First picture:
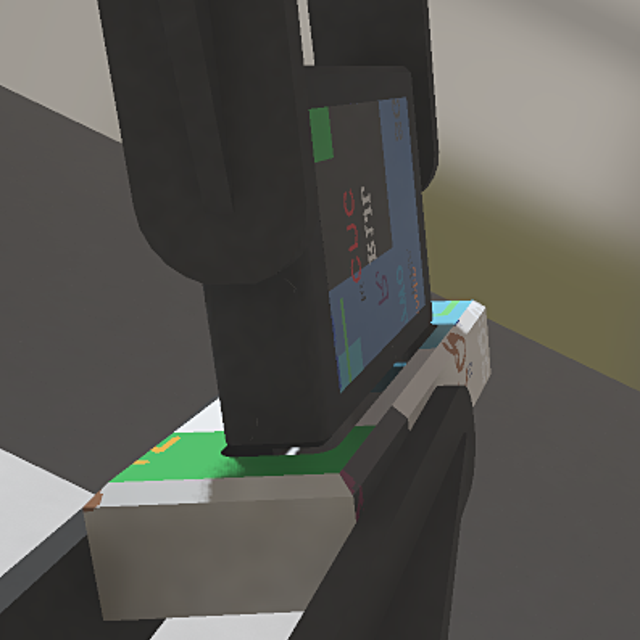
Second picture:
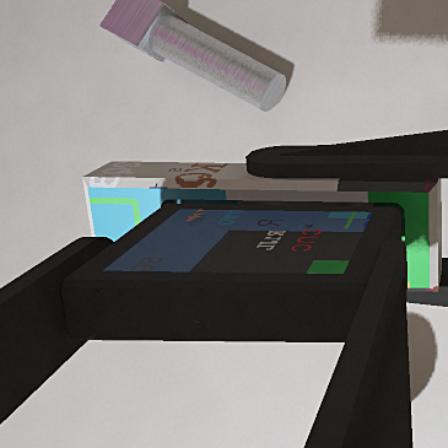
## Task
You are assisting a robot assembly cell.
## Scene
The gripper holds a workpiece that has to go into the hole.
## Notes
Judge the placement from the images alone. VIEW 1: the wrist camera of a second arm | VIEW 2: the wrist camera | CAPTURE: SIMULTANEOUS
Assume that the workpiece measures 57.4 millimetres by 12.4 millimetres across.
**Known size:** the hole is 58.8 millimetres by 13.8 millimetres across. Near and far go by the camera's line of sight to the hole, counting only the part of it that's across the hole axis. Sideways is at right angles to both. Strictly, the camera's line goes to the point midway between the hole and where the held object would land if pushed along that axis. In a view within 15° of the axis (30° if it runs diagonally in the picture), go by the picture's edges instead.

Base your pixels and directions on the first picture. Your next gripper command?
It's lined up and straight, so slide it straight in.
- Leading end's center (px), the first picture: [350, 375]
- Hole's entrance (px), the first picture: [350, 376]
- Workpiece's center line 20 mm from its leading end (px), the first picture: [335, 243]
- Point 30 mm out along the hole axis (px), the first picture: [327, 175]
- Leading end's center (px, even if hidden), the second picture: [284, 227]
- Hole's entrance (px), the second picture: [284, 227]
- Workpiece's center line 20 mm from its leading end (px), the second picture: [258, 260]
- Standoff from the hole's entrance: 0.1 mm
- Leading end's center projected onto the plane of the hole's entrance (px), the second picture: [284, 227]
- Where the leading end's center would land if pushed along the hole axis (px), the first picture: [350, 376]
